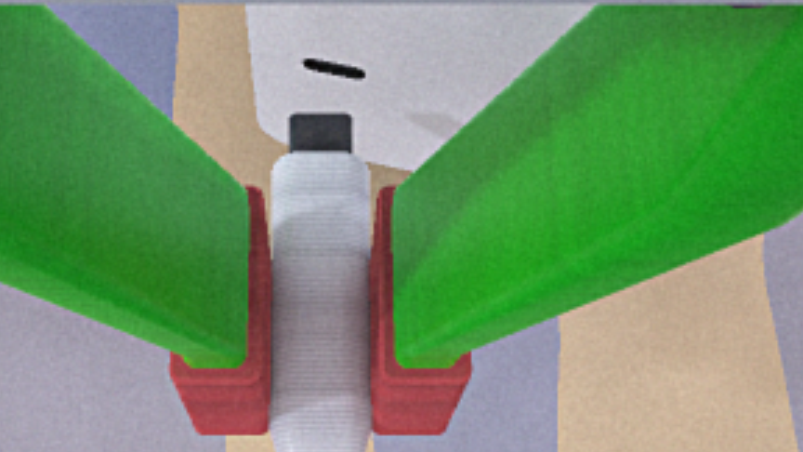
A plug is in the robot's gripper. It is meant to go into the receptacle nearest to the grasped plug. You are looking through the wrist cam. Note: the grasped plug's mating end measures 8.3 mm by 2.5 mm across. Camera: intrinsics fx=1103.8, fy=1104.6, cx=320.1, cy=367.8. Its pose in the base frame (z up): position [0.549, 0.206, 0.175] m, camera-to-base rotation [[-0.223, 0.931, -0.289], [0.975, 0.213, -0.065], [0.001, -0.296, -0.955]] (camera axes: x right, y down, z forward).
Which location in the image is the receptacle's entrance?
(334, 69)
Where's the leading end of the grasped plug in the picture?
(320, 116)
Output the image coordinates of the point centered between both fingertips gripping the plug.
(320, 349)
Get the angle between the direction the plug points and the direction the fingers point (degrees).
90
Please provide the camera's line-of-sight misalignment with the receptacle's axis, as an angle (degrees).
58
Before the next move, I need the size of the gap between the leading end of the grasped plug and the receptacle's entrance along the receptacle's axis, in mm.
8
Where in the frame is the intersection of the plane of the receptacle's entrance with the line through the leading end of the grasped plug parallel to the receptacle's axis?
(334, 62)
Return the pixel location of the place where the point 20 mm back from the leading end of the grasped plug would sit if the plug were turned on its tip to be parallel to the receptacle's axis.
(285, 254)
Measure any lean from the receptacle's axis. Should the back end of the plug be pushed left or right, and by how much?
Left, 13°
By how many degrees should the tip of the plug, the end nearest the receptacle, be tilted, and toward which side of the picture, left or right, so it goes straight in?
13° to the right
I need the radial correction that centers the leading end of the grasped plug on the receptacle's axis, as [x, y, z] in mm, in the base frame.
[0.0, 0.0, -1.5]
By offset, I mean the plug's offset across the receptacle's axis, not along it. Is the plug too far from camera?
No
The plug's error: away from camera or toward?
Toward the camera.
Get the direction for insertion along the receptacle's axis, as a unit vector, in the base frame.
[-1.00, 0.00, 0.00]
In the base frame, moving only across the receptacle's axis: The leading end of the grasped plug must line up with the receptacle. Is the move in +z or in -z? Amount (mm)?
1 mm -z
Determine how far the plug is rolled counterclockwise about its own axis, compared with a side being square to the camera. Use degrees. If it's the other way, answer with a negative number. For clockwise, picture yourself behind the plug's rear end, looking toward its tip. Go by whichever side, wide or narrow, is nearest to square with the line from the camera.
0
